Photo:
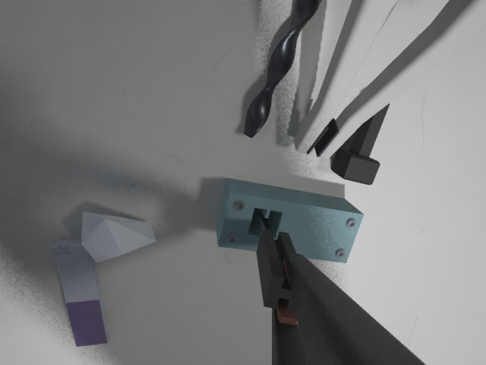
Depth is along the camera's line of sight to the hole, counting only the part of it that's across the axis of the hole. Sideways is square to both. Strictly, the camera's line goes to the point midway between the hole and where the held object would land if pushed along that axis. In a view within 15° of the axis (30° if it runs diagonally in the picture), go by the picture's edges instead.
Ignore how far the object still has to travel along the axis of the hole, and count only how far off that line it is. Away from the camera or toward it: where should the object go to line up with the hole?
Toward it
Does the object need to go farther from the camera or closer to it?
Closer to the camera, by 4 mm.
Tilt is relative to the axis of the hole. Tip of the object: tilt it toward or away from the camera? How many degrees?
Toward, 6°
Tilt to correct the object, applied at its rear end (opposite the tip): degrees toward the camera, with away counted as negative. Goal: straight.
-6°
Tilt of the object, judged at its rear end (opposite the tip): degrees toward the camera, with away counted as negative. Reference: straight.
6°
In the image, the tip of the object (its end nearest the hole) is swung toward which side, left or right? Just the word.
right
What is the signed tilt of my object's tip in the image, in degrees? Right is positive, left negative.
4°
